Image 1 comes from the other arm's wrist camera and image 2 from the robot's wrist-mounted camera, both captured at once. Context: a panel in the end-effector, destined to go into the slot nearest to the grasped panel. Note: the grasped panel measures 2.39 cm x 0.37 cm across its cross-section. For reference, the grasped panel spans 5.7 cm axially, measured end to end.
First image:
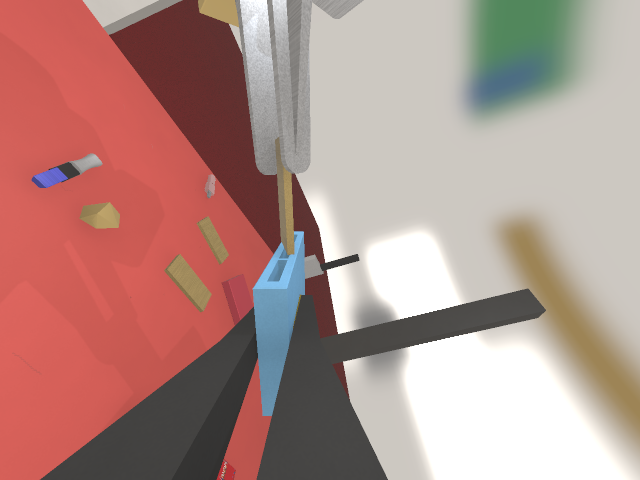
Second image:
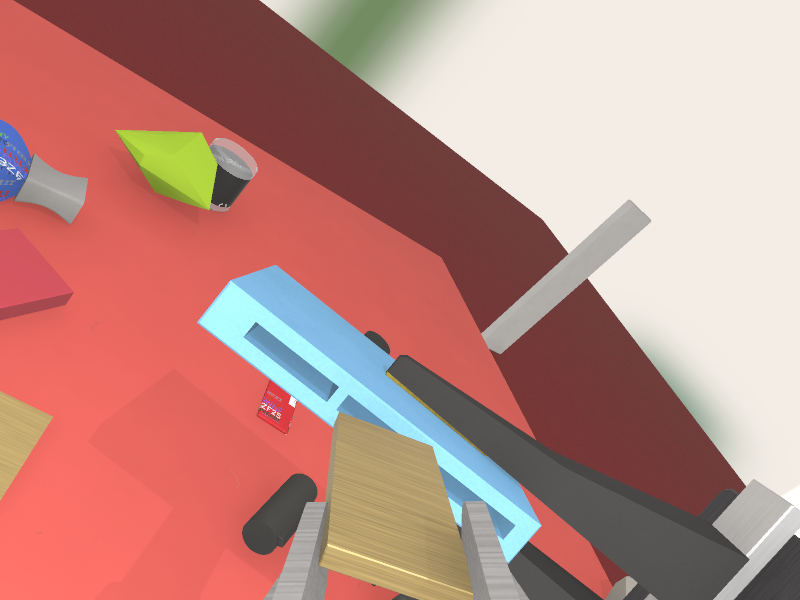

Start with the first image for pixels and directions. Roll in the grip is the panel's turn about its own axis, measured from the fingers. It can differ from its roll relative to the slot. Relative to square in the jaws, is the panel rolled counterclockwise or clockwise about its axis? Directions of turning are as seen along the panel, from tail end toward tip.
clockwise
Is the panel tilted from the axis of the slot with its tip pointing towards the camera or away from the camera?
away
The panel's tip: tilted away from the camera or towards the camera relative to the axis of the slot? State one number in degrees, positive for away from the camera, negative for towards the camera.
3
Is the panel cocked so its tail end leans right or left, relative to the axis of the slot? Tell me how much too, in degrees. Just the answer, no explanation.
left, 1°
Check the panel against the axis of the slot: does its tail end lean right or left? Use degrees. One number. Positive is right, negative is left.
-1
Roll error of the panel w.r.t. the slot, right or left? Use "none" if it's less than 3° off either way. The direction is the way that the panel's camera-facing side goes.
right
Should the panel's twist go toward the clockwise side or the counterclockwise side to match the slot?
clockwise
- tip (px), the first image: (287,247)
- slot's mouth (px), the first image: (286,251)
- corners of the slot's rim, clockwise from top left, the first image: (285,244), (293,244), (288,258), (278,258)
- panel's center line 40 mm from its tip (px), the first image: (283,172)
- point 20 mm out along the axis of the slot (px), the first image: (285,215)
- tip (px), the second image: (383,435)
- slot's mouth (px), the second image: (382,433)
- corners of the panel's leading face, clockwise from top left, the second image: (339,411), (432,445), (426,459), (333,425)
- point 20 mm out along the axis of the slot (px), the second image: (382,465)
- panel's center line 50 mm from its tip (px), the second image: (396,555)
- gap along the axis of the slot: 0.21 cm
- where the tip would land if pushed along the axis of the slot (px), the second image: (383,432)
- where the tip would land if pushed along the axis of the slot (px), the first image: (287,250)
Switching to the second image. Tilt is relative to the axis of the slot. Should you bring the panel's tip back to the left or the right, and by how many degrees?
The right, 2°
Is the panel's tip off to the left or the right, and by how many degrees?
The left, 2°
